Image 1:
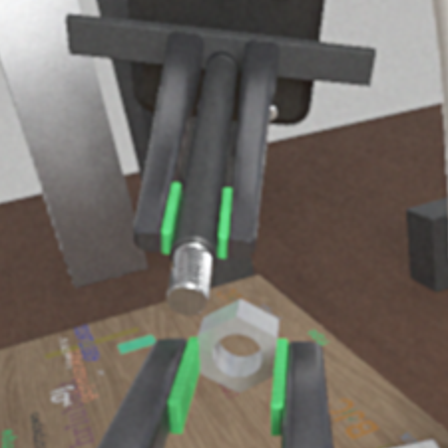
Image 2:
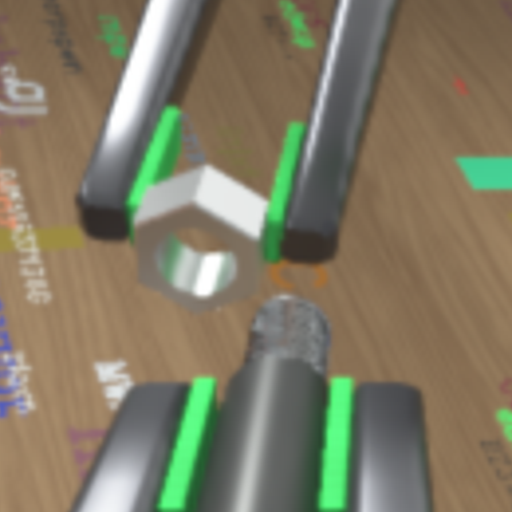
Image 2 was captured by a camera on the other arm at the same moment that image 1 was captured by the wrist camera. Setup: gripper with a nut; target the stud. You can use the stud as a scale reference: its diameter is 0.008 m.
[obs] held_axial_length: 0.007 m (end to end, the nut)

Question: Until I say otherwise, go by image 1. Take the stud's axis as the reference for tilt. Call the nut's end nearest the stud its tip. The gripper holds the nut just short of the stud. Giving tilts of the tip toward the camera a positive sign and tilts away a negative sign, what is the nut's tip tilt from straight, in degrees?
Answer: -13°

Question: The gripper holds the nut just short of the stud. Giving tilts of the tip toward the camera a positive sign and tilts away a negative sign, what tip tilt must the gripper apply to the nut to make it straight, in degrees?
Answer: +13°

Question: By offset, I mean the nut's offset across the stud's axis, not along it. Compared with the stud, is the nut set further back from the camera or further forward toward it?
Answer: Further forward

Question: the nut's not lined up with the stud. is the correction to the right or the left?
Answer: to the left

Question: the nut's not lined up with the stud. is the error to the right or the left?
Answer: to the right

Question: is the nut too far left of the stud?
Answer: no

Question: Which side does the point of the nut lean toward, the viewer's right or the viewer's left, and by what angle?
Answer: The viewer's right, 5°

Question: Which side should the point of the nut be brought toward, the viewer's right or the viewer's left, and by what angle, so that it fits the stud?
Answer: The viewer's left, 5°

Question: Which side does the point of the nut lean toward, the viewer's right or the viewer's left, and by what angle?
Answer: The viewer's right, 5°
